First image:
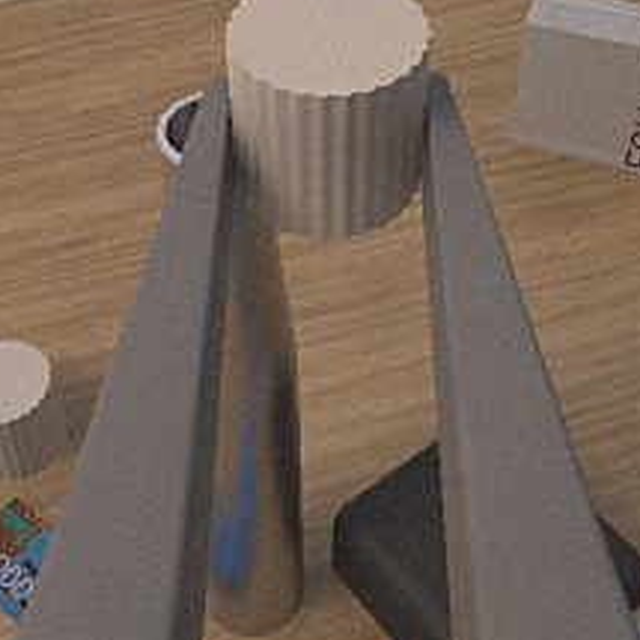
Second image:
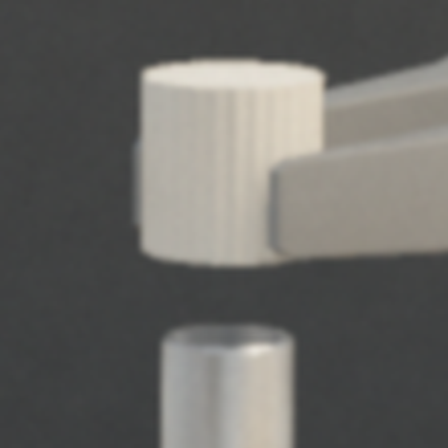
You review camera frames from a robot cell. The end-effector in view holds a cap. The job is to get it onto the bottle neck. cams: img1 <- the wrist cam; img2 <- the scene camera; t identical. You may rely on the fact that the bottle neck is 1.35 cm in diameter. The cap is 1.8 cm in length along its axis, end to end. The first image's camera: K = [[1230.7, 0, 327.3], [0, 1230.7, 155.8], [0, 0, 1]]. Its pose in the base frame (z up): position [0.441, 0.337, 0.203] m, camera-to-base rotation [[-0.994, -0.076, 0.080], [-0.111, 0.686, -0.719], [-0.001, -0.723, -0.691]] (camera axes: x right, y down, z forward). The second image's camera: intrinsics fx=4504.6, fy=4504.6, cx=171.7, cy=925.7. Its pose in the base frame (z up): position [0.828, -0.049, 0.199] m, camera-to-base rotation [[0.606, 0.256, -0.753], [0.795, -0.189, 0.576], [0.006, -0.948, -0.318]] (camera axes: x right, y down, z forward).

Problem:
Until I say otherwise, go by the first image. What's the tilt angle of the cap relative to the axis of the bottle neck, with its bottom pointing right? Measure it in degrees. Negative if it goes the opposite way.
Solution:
0

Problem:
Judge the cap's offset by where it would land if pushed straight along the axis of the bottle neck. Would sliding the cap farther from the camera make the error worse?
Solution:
No

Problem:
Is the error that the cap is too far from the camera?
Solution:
No

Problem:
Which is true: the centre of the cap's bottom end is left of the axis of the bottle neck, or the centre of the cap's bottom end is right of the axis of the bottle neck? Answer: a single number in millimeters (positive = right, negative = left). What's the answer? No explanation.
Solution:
12.2

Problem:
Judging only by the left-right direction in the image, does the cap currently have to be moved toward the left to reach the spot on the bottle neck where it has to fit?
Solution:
Yes
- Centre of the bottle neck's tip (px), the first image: (213, 128)
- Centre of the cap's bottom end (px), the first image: (328, 171)
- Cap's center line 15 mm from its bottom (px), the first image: (328, 58)
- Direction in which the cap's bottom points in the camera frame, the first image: [0.00, 0.72, 0.69]
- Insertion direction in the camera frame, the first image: [0.00, 0.72, 0.69]
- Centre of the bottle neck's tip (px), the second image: (228, 337)
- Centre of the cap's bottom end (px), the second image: (231, 248)
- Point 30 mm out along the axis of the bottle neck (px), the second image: (231, 44)
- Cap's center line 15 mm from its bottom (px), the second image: (232, 107)
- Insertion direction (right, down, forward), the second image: [-0.01, 0.95, 0.32]
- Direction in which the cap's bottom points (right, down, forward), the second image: [-0.01, 0.95, 0.32]
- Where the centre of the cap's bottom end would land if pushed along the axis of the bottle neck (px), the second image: (230, 303)
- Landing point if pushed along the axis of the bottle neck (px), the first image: (328, 211)

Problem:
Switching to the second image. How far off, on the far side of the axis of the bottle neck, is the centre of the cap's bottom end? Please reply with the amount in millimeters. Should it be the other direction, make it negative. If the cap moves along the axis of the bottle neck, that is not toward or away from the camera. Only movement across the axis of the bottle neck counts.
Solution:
18.5
